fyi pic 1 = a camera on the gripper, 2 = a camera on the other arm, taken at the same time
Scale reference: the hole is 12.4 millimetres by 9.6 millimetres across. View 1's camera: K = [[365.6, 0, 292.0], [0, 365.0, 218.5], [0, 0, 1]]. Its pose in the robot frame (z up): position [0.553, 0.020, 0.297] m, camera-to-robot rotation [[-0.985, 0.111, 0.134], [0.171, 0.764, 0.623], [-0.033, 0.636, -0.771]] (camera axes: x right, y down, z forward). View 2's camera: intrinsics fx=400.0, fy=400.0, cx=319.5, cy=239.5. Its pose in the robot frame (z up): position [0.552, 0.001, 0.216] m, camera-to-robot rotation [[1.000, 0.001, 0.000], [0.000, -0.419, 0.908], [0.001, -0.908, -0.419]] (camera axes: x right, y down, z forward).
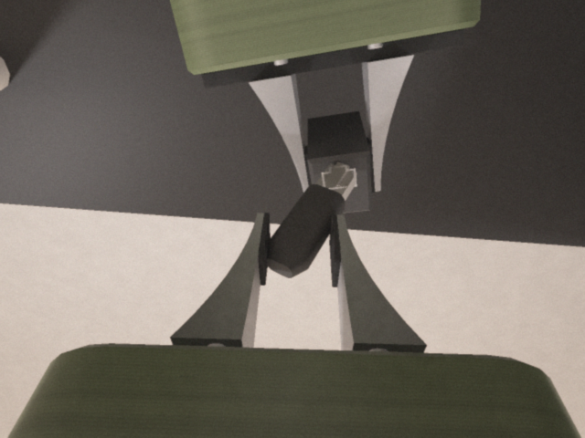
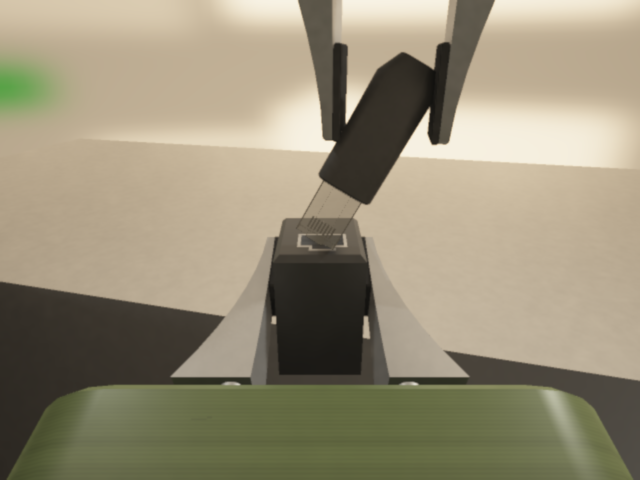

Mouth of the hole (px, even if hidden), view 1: (339, 179)
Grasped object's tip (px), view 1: (343, 173)
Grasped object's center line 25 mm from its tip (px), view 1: (314, 215)
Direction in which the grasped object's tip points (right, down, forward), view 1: [0.49, -0.69, 0.53]
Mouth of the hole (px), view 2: (322, 240)
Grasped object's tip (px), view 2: (315, 236)
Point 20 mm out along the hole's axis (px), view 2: (322, 172)
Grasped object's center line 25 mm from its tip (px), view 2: (363, 156)
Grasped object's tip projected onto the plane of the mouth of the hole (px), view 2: (315, 247)
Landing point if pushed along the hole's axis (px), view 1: (342, 169)

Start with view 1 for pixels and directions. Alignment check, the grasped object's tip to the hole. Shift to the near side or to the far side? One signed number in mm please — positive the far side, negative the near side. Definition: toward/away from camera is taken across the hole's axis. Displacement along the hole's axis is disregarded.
+5

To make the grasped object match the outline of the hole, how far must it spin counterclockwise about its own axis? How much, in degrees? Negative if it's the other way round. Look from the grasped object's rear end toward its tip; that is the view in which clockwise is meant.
+10

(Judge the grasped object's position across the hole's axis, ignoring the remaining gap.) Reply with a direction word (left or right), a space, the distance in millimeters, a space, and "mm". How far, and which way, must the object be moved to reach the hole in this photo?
left 2 mm

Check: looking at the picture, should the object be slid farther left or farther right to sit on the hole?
Farther left

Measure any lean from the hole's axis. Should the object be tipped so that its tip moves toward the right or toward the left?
Its tip should move toward the left.

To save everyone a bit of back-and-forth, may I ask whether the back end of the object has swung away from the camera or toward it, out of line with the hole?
Away

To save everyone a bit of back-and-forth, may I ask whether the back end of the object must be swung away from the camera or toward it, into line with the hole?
Toward

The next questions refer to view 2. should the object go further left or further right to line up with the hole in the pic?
further right

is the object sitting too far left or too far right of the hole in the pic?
too far left
